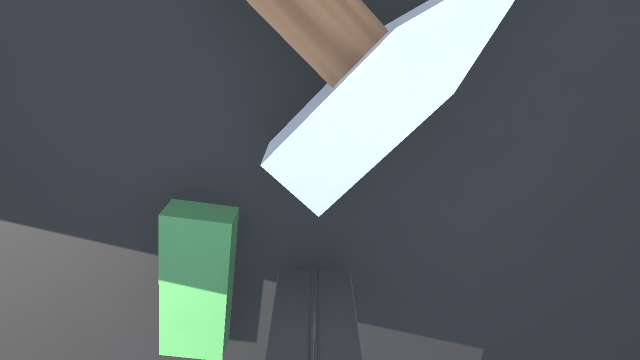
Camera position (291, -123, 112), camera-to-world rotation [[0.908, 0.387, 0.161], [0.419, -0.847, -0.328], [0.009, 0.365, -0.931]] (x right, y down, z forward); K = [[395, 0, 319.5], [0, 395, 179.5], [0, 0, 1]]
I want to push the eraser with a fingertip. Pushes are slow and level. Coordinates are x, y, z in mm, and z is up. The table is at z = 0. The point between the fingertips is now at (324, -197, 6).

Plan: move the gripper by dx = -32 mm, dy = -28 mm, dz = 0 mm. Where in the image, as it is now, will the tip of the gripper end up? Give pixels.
(192, 325)

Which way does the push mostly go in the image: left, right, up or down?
left

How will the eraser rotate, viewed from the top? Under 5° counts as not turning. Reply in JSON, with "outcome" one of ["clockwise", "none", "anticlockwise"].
{"outcome": "clockwise"}

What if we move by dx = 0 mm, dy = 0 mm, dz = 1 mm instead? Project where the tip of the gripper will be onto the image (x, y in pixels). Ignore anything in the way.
(314, 296)
